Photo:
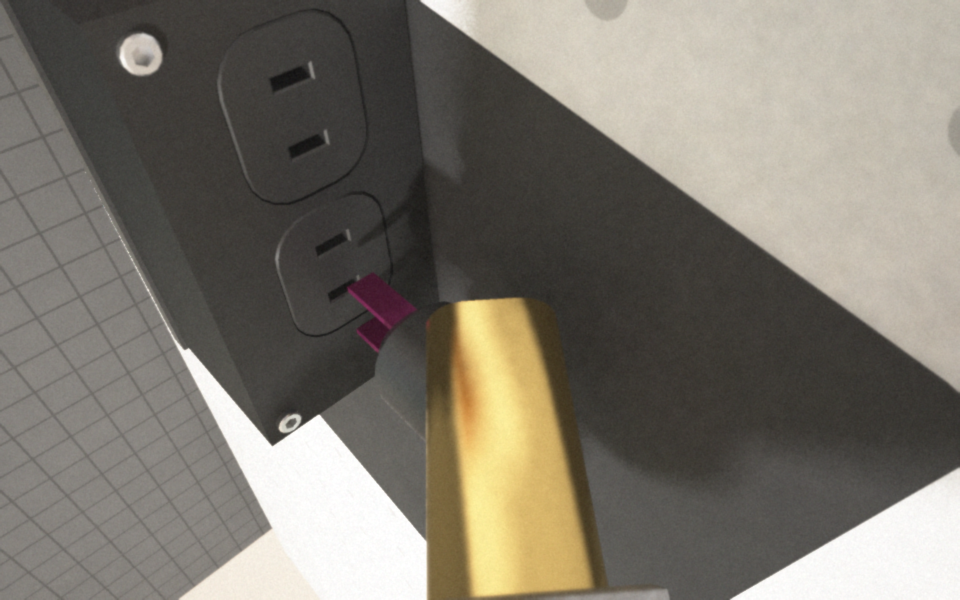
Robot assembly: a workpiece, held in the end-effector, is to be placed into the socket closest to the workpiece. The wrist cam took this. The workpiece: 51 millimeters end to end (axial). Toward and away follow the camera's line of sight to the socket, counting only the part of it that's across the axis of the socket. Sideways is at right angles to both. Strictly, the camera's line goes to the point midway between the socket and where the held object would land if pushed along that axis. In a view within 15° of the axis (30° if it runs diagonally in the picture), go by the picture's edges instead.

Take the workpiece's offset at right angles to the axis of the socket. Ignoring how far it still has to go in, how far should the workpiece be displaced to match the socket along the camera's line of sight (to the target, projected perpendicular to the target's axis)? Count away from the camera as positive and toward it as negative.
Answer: -6 mm
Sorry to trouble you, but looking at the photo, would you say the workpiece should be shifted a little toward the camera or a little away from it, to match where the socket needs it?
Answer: toward
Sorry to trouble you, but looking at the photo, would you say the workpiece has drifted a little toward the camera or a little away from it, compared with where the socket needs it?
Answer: away
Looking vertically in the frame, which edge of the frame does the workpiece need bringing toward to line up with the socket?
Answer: The top edge
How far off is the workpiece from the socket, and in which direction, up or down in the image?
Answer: 2 mm down
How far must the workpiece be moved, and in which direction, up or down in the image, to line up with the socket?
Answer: 2 mm up
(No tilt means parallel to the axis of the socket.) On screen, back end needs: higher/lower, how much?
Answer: Higher, 2°
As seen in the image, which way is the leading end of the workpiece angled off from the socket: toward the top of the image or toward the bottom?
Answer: top
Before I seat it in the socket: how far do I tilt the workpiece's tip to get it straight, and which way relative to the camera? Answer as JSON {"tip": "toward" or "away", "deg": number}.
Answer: {"tip": "away", "deg": 2}
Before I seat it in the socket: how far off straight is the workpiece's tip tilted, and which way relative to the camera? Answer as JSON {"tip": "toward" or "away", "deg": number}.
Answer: {"tip": "toward", "deg": 2}
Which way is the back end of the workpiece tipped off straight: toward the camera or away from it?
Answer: The back end is tipped away from the camera.
